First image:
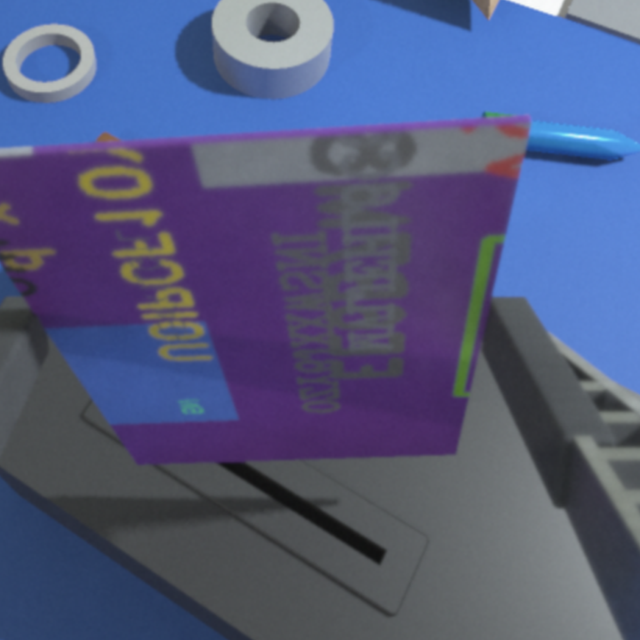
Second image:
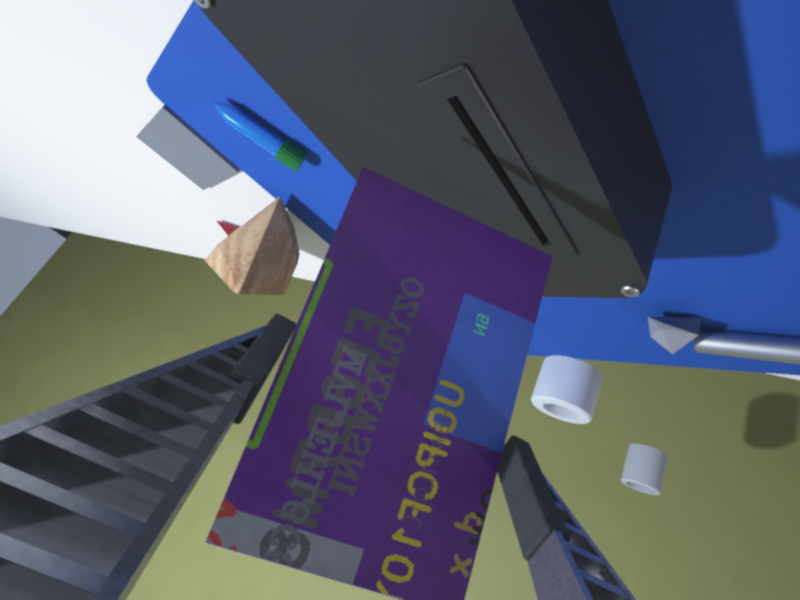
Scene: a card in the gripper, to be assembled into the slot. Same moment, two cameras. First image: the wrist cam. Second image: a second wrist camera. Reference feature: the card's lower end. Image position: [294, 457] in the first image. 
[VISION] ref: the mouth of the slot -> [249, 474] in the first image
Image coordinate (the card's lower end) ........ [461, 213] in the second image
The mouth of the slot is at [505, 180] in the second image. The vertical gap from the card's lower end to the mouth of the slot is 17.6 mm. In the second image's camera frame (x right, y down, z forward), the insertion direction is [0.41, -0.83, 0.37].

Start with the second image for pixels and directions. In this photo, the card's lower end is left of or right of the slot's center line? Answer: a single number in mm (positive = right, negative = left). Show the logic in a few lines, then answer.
Tip at [461, 213], slot at [505, 180]
Gap along the axis ≈ 17.6 mm
Pushed straight in, it lands at [484, 163]
Its miss has a component of 26.1 px left
Scale that way ≈ 3.73 px/mm
Offset = 26.1 / 3.73 = 7.0 mm
So: -7.0

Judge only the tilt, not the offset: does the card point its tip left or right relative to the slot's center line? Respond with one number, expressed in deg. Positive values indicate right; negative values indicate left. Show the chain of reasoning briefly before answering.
Tip at [461, 213]
50 mm back along its center line: [397, 405]
If it were straight, that would be at [376, 393]
The difference has a component of 23.7 px right
At about 4.63 px/mm, that's 23.7 / 4.63 = 5.1 mm
Its tail end leans asin(5.1 / 50) = 6° that way, so its tip points left
So: -6

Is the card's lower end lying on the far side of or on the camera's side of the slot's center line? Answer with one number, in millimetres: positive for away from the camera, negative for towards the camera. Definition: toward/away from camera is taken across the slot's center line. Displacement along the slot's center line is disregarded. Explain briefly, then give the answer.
The second image: tip at [461, 213], slot at [505, 180]
The first image: tip at [294, 457], slot at [249, 474]
Let g be the gap along the axis, d the offset away from the second image's camera, and s the offset to the right in the second image
s ≈ -7.0 mm
In the second image it looks 11.3 mm out along the axis: 0.77 g + 0.64 d + 0.02 s = 11.3
In the first image it looks 2.7 mm out along the axis: 0.23 g + 0.95 d - 0.23 s = 2.7
Solving: g = 17.4 mm, d = -3.1 mm
So: -3.1

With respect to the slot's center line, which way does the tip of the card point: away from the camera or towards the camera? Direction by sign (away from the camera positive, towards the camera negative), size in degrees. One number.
-5

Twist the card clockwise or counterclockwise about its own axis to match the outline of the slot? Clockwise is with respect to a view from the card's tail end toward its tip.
clockwise

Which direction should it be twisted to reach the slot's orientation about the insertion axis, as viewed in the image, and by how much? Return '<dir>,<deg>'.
clockwise,31
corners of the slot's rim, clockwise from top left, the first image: [132, 392], [387, 550], [380, 566], [123, 405]
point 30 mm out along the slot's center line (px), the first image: [249, 426]
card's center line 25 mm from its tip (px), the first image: [281, 400]
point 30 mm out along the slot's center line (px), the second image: [466, 270]
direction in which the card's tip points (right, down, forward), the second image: [0.32, -0.90, 0.29]
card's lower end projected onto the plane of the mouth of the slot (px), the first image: [289, 483]

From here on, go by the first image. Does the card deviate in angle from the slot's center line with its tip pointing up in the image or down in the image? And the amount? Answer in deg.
4° down

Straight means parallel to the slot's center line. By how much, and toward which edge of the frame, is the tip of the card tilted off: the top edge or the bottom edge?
4° toward the bottom edge

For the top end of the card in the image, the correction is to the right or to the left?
right

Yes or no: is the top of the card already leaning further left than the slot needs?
yes

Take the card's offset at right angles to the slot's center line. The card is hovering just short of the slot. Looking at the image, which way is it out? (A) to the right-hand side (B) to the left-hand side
A

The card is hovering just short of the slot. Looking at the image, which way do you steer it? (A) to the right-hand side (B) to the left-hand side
B
